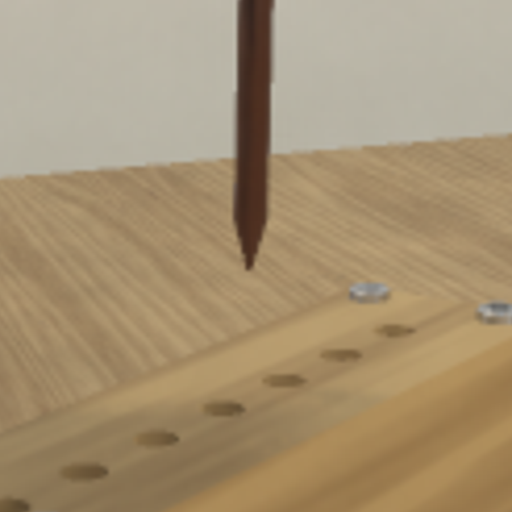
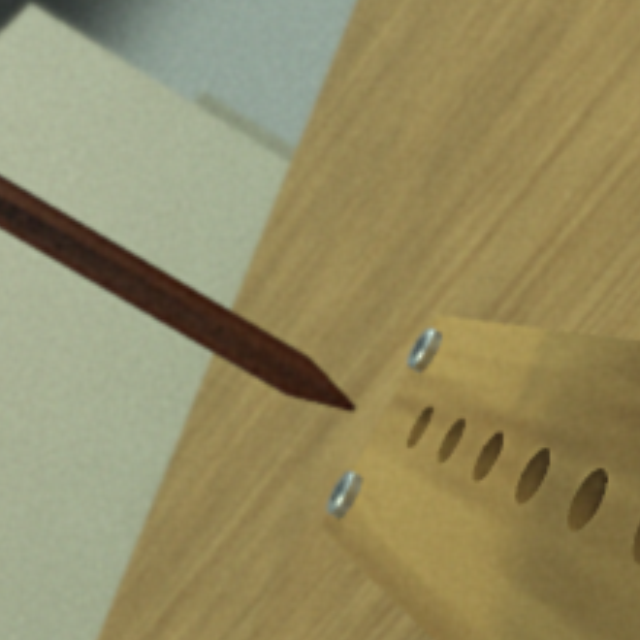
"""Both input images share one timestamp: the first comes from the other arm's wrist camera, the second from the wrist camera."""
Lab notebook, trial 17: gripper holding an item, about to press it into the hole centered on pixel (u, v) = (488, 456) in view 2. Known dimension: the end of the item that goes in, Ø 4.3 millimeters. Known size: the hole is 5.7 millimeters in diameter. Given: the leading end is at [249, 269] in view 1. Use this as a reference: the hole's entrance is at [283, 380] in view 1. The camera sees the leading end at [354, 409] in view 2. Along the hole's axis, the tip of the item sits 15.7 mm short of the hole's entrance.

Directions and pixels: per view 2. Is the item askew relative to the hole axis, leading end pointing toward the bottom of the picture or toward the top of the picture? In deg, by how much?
0 degrees

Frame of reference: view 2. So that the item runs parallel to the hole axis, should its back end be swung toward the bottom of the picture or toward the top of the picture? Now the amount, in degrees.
0 degrees

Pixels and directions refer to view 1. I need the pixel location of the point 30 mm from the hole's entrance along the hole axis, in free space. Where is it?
[286, 156]

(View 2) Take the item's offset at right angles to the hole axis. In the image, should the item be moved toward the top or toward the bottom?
Top

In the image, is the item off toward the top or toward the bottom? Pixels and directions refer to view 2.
Bottom

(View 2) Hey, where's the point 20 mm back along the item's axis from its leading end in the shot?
[177, 305]

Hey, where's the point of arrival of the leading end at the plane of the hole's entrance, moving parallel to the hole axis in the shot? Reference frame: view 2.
[487, 486]

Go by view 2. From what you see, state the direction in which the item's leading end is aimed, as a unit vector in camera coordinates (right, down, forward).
[0.83, 0.54, 0.16]

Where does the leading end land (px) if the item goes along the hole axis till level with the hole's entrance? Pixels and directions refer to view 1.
[248, 385]

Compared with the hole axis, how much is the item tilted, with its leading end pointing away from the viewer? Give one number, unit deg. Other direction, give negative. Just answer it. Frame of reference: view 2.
-2

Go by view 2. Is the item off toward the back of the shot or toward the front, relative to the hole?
Toward the front

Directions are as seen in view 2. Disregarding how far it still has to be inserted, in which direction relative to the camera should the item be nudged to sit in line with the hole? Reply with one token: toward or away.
away

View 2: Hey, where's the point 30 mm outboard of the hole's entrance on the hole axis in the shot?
[238, 309]
